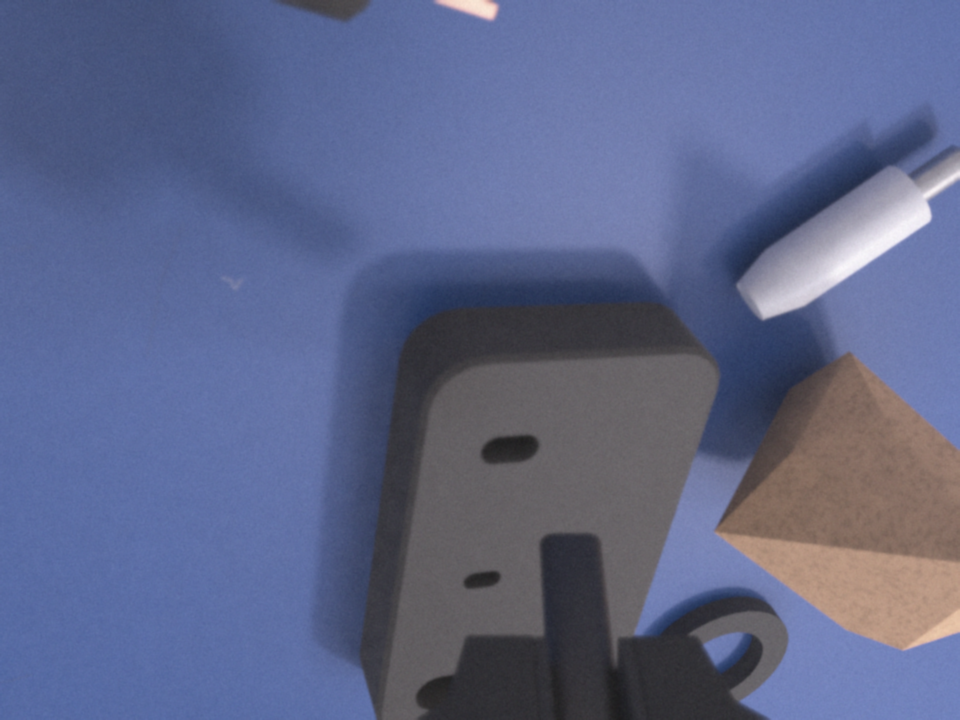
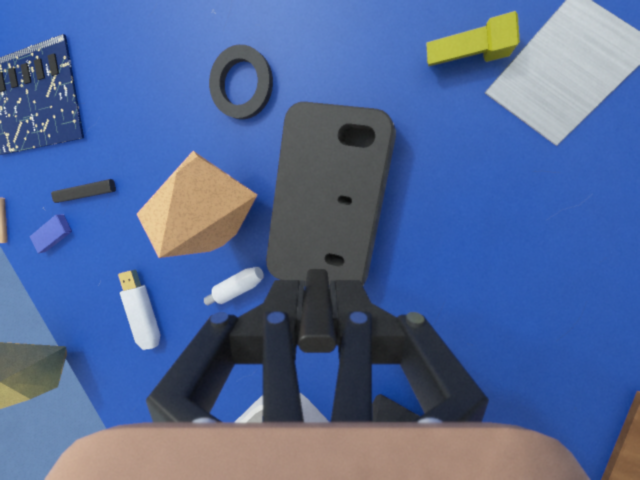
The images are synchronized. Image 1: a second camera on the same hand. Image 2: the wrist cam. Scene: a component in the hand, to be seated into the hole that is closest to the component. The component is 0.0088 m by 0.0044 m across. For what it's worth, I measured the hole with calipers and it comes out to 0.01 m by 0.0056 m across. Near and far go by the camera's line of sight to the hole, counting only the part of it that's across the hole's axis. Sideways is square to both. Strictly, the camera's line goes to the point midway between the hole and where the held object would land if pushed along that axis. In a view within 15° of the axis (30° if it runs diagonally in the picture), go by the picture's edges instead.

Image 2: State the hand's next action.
Swing the component's tail end 18.4° to the left, pivoting on its tip. Turn it 9.5° clockwise, as seen from its tail end. Move the component 1.2 mm to the right and 0.6 mm toward the top of the picture. Then guide it straight in.
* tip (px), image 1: [570, 542]
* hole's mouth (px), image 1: [510, 449]
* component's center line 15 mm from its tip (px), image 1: [577, 626]
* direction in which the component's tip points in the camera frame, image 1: [0.00, -0.59, 0.80]
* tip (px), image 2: [317, 274]
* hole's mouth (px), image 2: [334, 259]
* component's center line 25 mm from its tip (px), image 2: [317, 295]
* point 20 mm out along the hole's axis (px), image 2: [321, 271]
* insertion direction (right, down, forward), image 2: [0.32, -0.14, 0.94]
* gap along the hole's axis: 22.5 mm
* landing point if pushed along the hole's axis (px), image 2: [332, 261]
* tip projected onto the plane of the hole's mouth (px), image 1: [517, 445]
